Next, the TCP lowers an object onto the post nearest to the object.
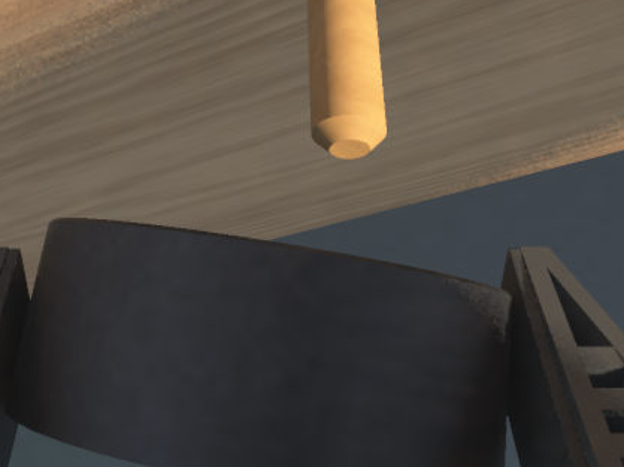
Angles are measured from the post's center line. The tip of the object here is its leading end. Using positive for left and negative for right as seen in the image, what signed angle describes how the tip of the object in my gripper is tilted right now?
-9°
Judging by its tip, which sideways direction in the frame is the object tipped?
Right
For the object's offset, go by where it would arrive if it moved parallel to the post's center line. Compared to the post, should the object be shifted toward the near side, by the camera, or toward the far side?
Toward the near side, 3.8 mm.
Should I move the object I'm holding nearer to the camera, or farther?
I should move it nearer.
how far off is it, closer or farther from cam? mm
farther, 3.8 mm
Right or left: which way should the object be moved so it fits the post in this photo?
right
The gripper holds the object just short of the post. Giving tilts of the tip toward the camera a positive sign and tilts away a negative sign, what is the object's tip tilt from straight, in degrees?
+17°
